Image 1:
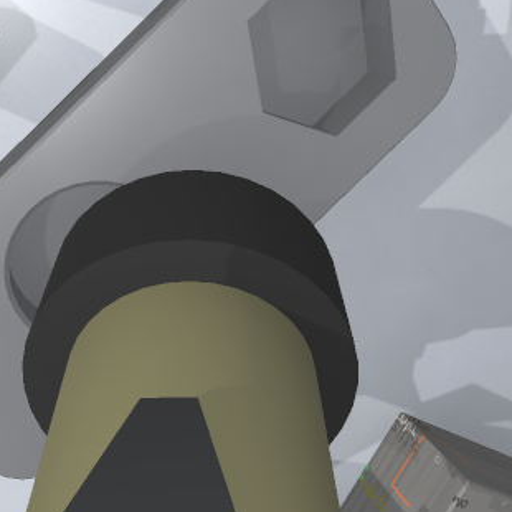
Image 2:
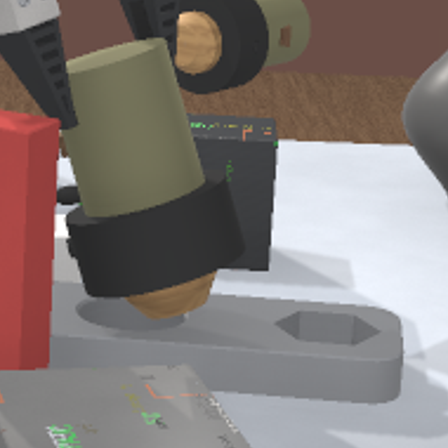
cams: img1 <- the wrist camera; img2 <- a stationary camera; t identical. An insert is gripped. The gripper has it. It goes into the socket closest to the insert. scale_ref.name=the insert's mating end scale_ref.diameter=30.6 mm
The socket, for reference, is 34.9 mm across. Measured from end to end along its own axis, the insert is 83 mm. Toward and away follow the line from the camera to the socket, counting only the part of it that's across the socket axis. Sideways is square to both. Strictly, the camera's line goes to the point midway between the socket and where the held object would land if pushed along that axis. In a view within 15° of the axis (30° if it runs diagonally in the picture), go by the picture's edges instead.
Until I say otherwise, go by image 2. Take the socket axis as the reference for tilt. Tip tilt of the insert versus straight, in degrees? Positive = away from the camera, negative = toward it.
-4°

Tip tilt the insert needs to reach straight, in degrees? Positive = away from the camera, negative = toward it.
+4°

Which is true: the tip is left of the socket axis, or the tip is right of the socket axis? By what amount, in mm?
right, 14.2 mm

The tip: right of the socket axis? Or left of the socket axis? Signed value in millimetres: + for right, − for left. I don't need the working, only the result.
14.2

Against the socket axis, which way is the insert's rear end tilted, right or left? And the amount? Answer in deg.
left, 19 degrees

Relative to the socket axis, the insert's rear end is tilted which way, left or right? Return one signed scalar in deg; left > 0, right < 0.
19

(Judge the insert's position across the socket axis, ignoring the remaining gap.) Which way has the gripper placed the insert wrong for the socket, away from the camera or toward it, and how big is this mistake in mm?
Toward the camera, 12.3 mm.

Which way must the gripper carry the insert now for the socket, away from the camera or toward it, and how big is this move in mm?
Away from the camera, 12.3 mm.

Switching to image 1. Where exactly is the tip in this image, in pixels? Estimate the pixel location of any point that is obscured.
(198, 265)

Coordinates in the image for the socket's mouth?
(100, 271)

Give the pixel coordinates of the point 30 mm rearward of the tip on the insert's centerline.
(193, 357)

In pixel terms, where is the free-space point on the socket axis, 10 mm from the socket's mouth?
(107, 288)

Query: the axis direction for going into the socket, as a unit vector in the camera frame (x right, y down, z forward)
[-0.31, -0.37, 0.88]

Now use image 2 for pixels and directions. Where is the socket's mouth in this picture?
(132, 311)

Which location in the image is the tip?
(176, 307)

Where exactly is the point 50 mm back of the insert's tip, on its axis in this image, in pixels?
(133, 158)

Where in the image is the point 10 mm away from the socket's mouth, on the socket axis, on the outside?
(133, 282)

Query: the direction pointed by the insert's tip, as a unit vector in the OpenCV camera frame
[0.28, 0.95, 0.17]

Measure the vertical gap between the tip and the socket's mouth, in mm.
6.5 mm

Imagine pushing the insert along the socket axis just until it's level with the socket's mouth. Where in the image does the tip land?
(175, 326)

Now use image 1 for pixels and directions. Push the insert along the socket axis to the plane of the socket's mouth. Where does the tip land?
(190, 255)

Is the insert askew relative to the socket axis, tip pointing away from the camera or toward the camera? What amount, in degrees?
toward, 3 degrees

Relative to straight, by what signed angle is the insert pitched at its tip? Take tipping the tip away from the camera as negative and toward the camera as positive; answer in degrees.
+3°
